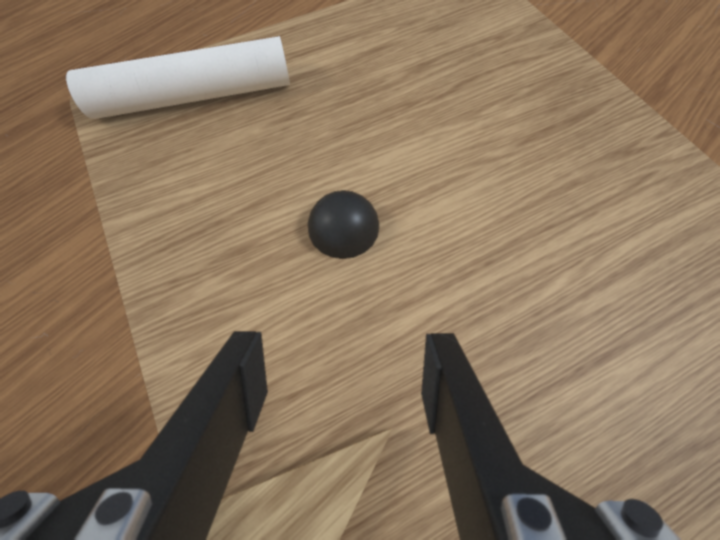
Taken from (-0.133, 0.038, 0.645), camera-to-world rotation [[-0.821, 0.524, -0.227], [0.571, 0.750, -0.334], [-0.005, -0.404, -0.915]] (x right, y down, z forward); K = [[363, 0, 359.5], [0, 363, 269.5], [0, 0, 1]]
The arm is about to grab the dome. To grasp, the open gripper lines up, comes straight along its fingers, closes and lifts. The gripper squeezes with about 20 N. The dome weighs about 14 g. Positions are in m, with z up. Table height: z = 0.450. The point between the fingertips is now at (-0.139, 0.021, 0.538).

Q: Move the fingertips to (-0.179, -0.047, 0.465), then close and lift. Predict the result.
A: The fingers miss it, and close on air.

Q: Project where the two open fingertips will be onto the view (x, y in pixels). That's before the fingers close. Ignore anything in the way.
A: (300, 243) and (382, 243)

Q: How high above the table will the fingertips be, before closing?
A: 0.015 m
